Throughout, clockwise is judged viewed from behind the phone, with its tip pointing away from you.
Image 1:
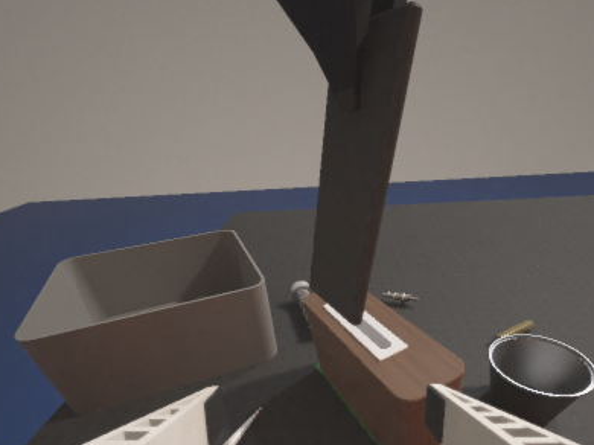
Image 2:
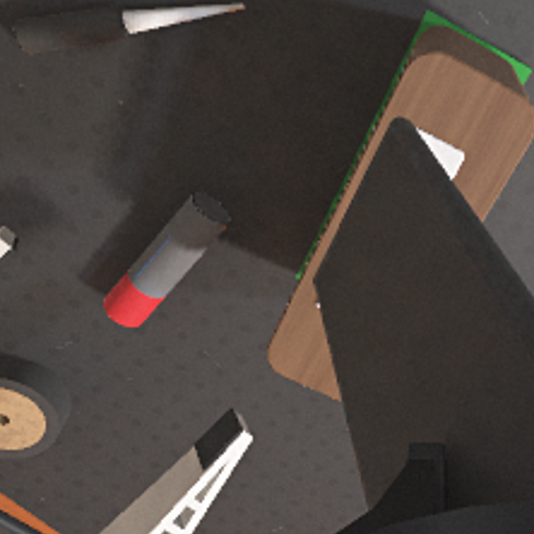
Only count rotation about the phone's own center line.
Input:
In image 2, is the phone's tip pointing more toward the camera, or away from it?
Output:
away
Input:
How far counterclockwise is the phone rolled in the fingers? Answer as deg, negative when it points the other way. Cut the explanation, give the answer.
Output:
-30
